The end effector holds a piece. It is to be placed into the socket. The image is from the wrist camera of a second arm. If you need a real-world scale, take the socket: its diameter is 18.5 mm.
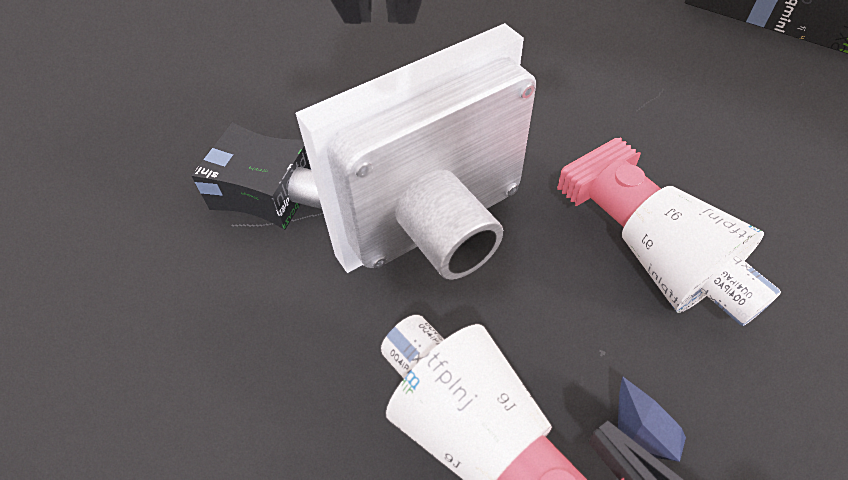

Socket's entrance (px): (472, 252)
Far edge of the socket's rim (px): (478, 263)
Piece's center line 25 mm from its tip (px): (458, 395)
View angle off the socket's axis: 64°
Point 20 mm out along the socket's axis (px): (512, 298)
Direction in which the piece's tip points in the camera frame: [-0.65, -0.61, 0.45]
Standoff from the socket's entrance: 7.9 mm
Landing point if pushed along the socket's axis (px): (387, 314)
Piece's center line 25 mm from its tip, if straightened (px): (449, 402)
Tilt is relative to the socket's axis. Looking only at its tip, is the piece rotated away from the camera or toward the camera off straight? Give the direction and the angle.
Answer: Toward the camera, 3°
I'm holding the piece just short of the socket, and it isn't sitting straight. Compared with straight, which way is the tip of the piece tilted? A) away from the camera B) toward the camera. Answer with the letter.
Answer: B
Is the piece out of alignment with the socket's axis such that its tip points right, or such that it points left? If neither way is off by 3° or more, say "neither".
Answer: Left
